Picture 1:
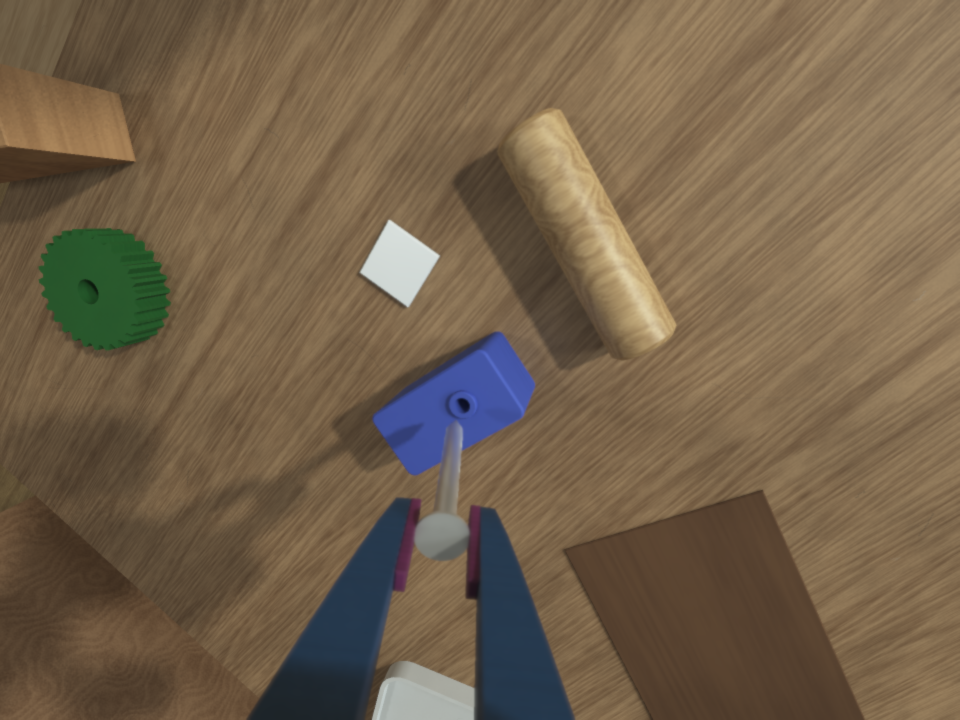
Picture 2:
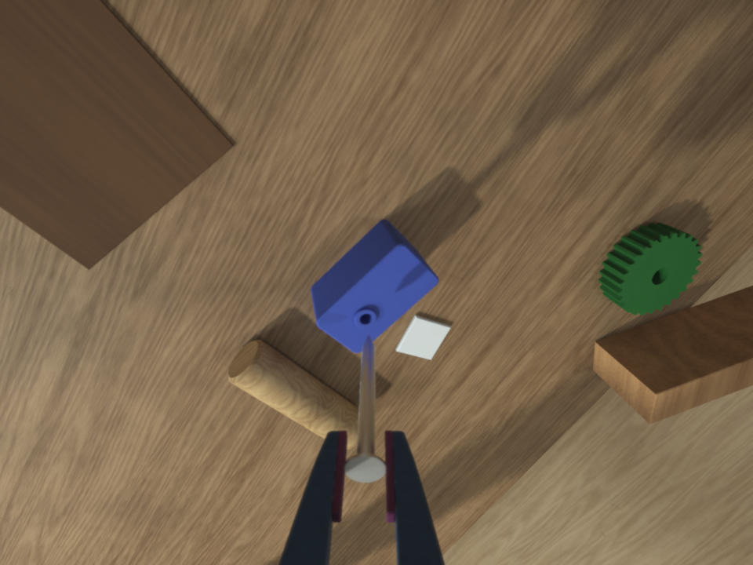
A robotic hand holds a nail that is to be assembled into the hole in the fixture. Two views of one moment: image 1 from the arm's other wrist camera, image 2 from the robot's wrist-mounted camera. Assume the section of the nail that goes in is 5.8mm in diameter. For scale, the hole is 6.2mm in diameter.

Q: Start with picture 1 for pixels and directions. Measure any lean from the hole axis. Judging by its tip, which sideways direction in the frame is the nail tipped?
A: Left

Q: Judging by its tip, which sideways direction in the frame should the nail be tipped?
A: Right

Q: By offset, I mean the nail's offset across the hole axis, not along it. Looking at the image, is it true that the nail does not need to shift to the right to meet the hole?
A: Yes

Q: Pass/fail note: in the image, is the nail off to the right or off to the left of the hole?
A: Off to the right
